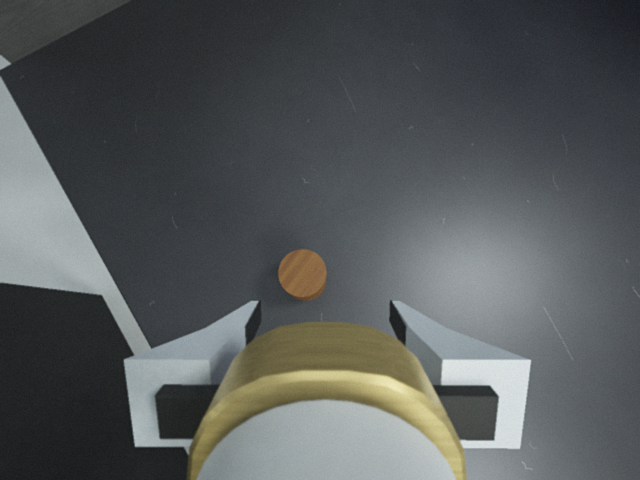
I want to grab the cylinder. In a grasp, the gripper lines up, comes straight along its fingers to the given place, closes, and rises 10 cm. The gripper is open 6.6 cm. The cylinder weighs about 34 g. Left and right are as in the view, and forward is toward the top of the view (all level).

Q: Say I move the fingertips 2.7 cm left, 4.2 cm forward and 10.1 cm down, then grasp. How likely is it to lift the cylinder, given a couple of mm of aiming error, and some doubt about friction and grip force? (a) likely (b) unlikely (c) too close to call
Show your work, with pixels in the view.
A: Open fingertips: [254, 264] and [331, 264]
Their height above the table: 3.5 cm
Way in: clear.
The fingers overlap it by 1.7 cm from their tips.
Width at the pads: 3.8 cm
Once gripped, the pads press on it head-on.
Weight: about 34 g
Center of mass: [304, 276]
The pads can hold that.
Answer: a
